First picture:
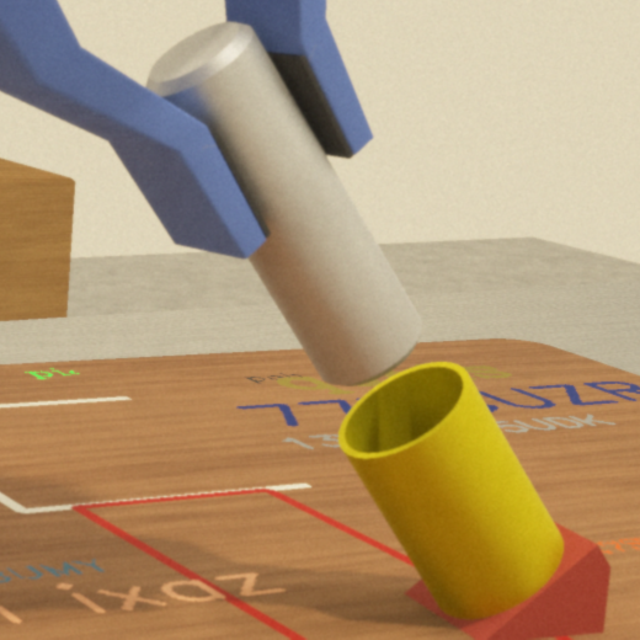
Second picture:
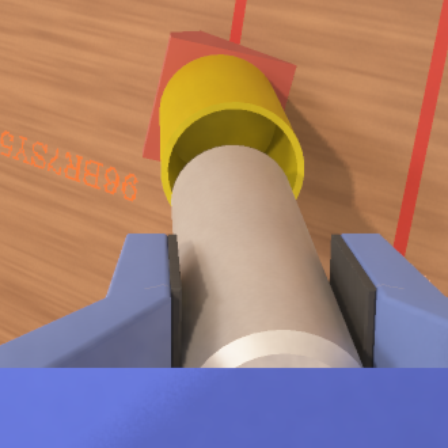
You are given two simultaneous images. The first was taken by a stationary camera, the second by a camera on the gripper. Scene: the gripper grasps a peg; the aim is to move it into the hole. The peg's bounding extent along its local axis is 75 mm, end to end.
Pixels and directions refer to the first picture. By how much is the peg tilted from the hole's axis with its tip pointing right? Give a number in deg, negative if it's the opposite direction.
0
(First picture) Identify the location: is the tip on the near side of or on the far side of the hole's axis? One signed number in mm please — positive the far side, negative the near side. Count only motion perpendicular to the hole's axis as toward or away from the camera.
1.6
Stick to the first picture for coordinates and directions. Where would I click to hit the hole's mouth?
[403, 409]
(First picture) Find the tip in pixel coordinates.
[374, 355]
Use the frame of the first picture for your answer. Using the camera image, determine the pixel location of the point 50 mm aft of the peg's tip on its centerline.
[256, 157]
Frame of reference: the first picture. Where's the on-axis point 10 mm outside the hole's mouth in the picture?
[381, 371]
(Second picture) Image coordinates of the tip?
[230, 198]
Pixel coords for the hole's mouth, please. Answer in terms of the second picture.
[232, 171]
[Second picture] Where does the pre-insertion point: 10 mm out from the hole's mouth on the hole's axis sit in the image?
[236, 188]
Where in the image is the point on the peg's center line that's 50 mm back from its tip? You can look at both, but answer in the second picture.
[258, 323]
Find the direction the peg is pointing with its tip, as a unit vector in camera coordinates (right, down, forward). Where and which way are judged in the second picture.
[0.00, -0.29, 0.96]
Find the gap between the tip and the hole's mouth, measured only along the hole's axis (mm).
13.1 mm
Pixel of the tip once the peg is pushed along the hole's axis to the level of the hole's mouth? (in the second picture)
[225, 176]
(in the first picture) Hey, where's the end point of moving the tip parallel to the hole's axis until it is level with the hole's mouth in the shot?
[404, 404]
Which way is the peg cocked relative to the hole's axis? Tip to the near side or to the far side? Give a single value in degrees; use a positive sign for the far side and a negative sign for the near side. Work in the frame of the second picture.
0
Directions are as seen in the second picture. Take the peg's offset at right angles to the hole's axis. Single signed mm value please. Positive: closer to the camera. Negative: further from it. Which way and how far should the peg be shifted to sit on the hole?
0.7
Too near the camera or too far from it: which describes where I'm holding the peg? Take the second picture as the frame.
Too far from it.
